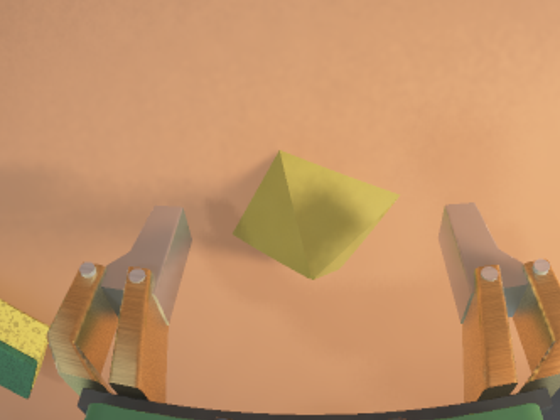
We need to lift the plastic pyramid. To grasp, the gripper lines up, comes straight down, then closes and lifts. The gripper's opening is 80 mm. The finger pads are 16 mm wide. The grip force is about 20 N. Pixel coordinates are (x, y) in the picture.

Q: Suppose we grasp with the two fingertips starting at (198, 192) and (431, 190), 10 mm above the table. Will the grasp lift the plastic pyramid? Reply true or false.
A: false
